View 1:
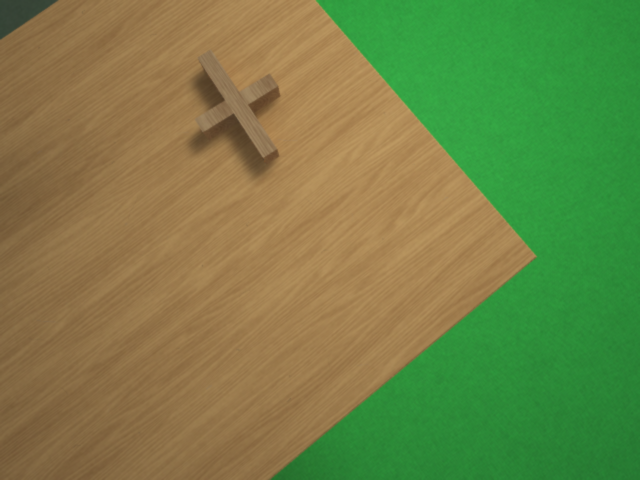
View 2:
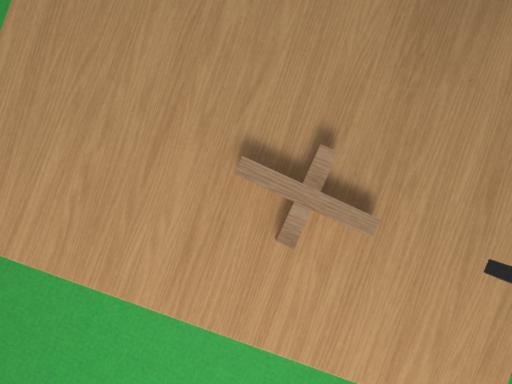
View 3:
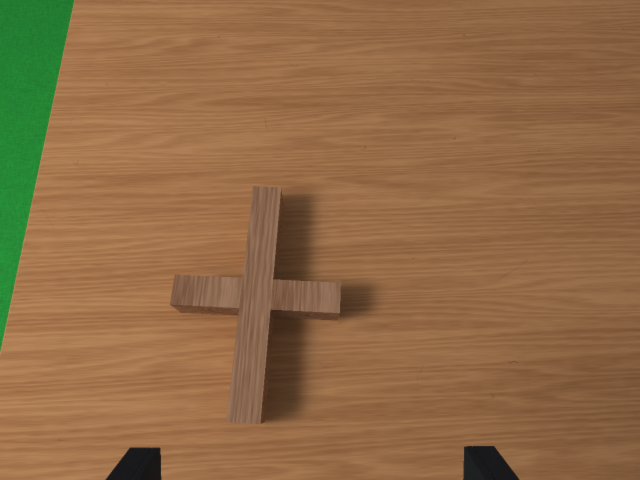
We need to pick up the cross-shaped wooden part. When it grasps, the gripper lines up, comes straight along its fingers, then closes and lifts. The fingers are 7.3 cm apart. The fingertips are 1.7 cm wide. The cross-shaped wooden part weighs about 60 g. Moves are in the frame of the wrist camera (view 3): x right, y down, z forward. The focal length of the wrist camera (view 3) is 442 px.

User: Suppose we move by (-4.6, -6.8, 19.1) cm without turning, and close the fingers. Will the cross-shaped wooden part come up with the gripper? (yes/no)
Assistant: yes

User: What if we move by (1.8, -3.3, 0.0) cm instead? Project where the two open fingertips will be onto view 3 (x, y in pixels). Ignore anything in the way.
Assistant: (238, 343) and (538, 343)

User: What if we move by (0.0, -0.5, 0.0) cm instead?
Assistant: (162, 458) and (462, 457)
